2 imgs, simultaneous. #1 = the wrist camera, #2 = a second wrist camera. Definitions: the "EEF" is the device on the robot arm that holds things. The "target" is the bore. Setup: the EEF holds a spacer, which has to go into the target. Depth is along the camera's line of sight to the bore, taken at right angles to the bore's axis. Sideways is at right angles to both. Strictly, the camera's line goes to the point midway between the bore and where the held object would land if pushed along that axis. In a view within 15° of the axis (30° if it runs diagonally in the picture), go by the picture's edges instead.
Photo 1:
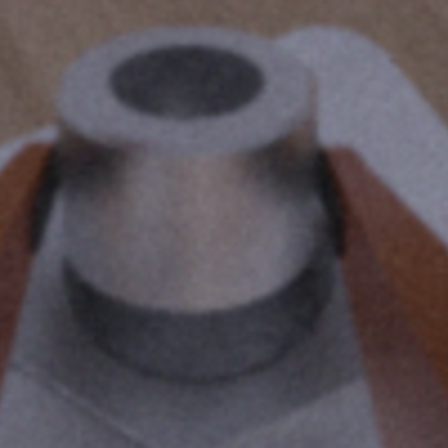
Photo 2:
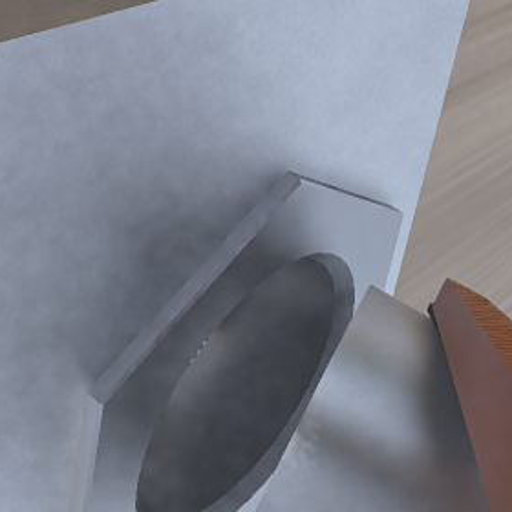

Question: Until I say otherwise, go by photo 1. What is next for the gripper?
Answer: Tilt the spacer's tail end 21° towards the camera, pivoting on its leading end. Shift the spacer 1 mm right. Then guide it straight in.
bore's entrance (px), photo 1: [198, 259]
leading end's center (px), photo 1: [188, 231]
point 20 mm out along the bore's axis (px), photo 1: [195, 183]
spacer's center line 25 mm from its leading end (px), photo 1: [186, 88]
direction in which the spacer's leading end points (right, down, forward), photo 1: [0.02, 0.91, 0.42]
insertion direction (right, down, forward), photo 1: [0.03, 0.70, 0.72]
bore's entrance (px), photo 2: [255, 398]
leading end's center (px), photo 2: [302, 420]
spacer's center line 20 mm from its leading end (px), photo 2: [444, 506]
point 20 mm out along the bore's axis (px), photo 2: [378, 495]
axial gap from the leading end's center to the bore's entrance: 7 mm
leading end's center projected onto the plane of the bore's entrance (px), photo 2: [262, 388]
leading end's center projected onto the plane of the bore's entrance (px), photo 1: [189, 257]
